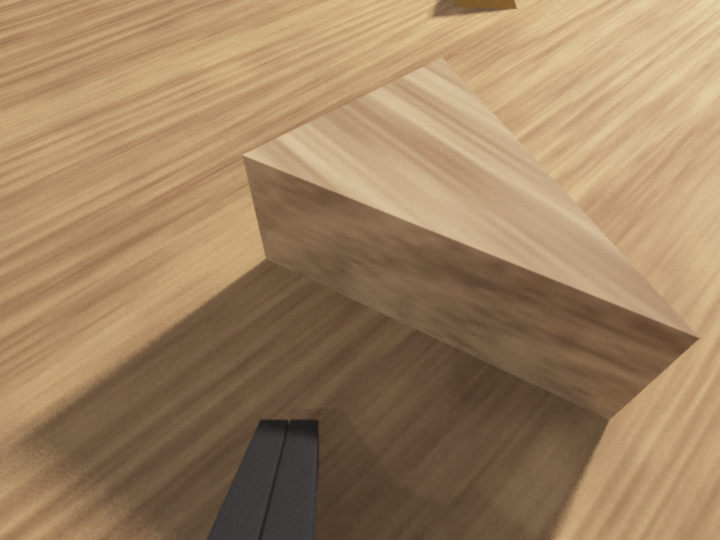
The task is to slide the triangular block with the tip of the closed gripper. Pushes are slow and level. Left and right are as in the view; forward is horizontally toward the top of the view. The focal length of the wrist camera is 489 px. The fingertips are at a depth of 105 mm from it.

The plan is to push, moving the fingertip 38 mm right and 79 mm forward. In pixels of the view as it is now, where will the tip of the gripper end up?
(432, 188)

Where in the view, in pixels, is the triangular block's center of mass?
(429, 217)

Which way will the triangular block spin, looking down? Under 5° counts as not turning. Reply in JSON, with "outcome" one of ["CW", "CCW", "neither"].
{"outcome": "CW"}
